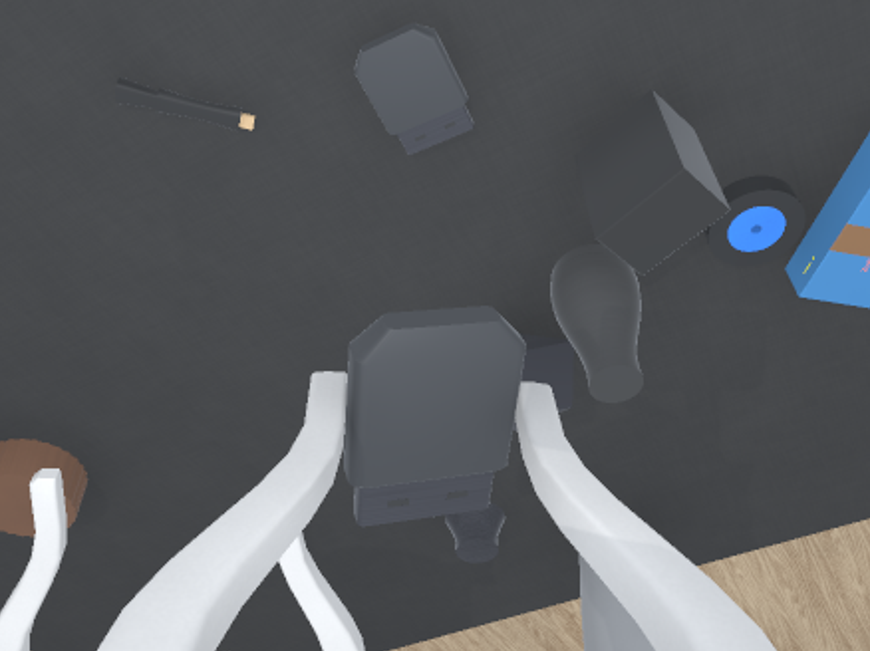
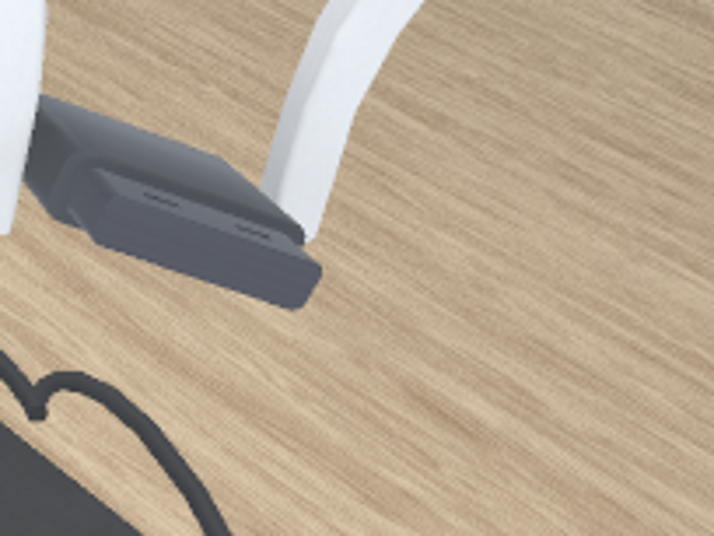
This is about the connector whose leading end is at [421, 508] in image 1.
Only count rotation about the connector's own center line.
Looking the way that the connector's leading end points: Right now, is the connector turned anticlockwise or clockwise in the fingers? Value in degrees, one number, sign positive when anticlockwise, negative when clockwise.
+14.7
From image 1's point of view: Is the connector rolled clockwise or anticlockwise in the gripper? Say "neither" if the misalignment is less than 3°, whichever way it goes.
Anticlockwise
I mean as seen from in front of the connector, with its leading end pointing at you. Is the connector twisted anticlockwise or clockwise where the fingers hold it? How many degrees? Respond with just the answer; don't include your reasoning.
14.7° clockwise
